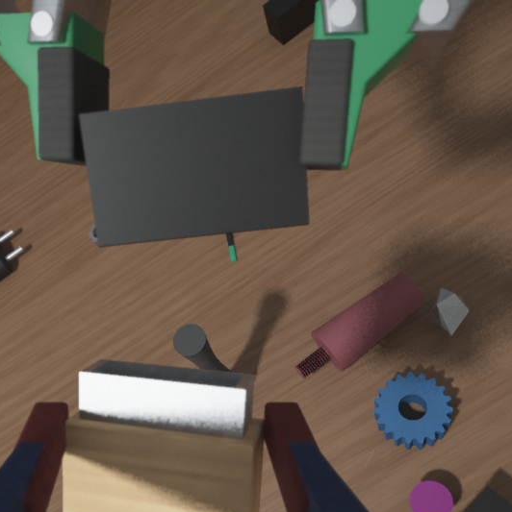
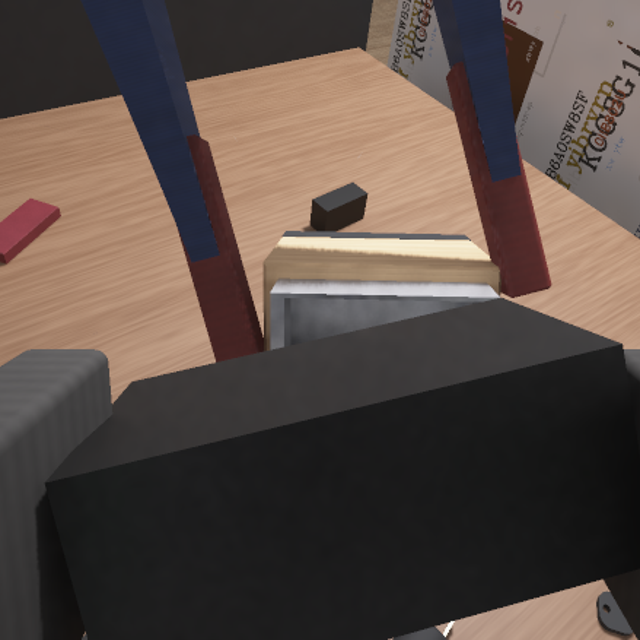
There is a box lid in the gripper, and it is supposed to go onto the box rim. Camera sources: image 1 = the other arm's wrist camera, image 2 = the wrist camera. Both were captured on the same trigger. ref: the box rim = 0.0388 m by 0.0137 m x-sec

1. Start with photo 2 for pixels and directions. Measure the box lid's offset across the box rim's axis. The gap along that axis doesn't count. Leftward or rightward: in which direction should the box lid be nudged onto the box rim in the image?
Rightward
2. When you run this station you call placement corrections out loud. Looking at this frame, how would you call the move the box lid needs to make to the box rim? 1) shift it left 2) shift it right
2
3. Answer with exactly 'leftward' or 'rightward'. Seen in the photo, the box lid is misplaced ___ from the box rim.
leftward
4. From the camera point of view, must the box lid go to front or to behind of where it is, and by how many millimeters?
To behind, 1.1 mm
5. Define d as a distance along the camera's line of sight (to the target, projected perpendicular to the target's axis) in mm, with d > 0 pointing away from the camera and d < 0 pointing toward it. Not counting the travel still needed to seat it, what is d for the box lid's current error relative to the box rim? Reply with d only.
-1.1
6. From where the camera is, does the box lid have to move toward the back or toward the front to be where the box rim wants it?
back
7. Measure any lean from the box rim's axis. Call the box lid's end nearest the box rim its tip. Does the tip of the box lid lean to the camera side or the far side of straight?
It leans to the far side, by 6°.
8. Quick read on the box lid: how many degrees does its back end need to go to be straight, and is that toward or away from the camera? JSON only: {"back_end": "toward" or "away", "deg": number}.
{"back_end": "away", "deg": 6}
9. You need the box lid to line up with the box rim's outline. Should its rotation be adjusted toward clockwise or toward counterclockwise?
It should be adjusted toward clockwise.
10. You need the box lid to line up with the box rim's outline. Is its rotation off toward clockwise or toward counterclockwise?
It's off toward counterclockwise.
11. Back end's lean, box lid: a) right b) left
a
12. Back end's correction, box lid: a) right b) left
b
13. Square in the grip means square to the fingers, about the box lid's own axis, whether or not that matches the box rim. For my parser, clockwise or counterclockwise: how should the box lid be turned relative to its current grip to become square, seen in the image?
clockwise
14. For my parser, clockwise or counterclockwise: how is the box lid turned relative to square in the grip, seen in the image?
counterclockwise
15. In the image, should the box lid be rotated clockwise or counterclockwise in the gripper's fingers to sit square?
clockwise
